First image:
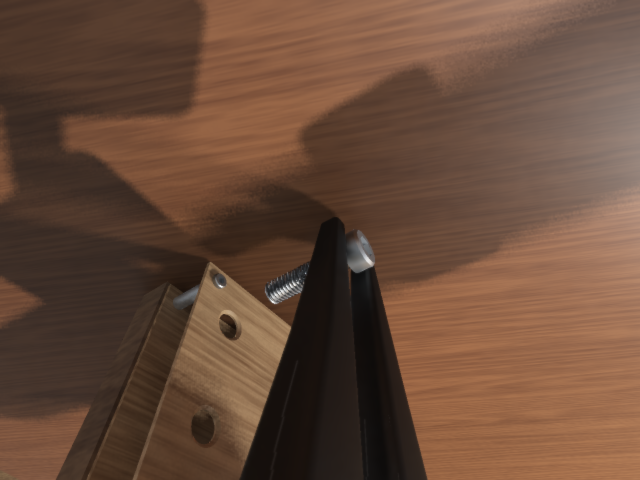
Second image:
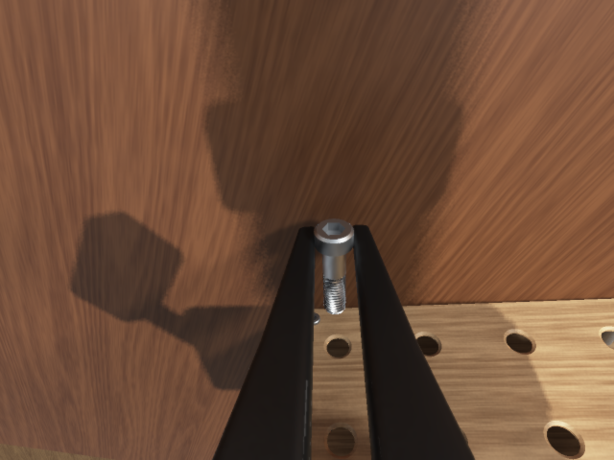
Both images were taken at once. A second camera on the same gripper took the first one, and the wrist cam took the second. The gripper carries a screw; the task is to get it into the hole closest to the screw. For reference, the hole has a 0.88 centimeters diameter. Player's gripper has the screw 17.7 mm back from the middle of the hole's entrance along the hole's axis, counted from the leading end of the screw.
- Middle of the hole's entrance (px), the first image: (230, 324)
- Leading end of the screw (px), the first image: (271, 293)
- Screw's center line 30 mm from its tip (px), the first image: (349, 254)
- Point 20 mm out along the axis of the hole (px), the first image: (275, 303)
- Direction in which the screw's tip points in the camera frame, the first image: [-0.84, 0.44, 0.33]
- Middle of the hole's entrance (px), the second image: (337, 346)
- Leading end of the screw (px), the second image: (334, 306)
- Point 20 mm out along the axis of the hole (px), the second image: (335, 314)
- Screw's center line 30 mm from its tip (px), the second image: (333, 243)
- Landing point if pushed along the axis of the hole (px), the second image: (337, 334)
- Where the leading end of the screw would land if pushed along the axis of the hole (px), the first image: (233, 312)

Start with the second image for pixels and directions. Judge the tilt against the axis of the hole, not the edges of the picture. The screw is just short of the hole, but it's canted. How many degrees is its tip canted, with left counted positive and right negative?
+3°

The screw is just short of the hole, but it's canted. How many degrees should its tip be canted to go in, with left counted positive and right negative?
-3°

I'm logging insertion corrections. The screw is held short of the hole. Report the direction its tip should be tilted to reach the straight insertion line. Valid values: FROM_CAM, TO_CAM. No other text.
FROM_CAM

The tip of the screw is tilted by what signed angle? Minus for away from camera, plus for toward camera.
+4°

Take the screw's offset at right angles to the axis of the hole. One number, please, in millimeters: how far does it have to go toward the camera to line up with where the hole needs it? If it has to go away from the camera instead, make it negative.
+5.3 mm

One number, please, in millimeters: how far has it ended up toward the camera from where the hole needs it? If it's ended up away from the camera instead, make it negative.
-5.3 mm

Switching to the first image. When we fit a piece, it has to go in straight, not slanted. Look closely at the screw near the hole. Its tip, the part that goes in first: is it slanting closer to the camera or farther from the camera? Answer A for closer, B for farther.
A
